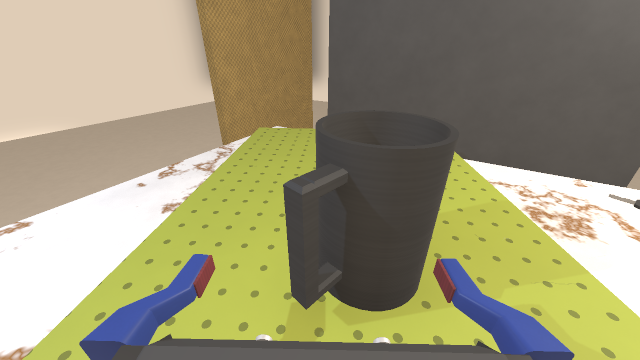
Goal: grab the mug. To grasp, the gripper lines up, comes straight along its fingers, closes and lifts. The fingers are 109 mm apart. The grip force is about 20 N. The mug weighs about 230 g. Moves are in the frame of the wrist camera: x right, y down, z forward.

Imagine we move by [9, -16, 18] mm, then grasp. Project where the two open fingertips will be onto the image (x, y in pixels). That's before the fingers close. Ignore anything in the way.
[242, 223] and [435, 226]

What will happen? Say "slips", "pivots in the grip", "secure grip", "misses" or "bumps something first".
secure grip

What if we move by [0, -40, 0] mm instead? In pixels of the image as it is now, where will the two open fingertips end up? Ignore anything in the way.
[214, 181] and [434, 184]

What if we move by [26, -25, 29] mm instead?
[275, 205] and [455, 208]

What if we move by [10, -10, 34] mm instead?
[251, 227] and [424, 230]

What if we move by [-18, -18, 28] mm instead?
[203, 217] and [382, 219]

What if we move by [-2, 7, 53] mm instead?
[243, 247] and [397, 249]

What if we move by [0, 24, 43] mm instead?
[240, 276] and [405, 279]

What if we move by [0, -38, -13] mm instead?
[201, 185] and [448, 188]
